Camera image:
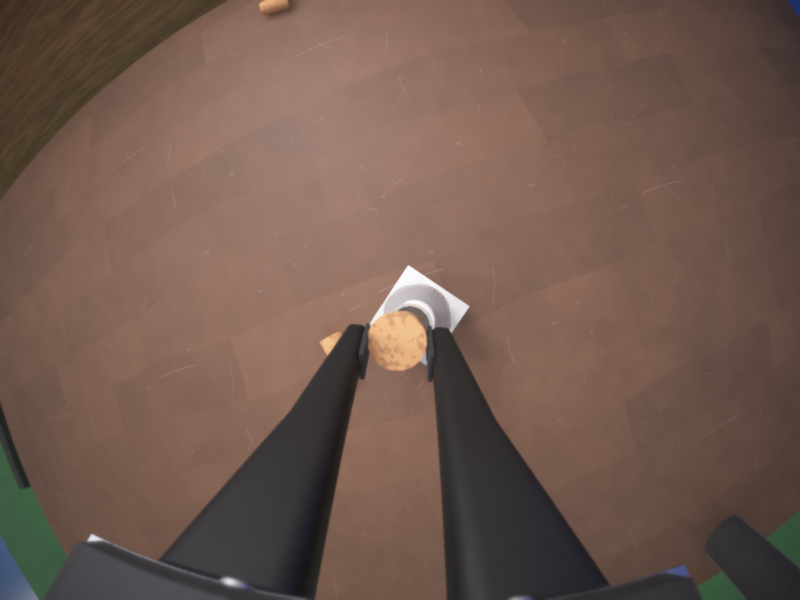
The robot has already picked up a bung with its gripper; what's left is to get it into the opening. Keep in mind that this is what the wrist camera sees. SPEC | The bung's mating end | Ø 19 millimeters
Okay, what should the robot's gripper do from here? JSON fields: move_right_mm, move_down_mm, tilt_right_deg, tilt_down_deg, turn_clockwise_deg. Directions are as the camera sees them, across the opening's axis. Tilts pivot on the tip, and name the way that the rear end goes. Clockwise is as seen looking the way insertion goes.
{"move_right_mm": 0.0, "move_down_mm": -0.1, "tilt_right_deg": 0, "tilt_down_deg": 0, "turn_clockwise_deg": 0}
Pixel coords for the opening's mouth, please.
[409, 326]
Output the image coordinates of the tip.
[405, 331]
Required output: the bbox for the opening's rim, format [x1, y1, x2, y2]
[389, 306, 429, 346]
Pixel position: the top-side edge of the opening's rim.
[409, 306]
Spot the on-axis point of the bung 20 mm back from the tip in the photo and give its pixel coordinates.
[400, 337]
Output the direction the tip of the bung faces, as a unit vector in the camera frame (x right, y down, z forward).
[0.11, -0.02, 0.99]
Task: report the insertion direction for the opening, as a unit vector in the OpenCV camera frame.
[0.11, -0.02, 0.99]
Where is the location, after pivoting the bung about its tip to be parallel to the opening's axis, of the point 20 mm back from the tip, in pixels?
[400, 337]
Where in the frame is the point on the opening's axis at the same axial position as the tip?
[405, 331]
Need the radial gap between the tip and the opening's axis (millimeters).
0.1
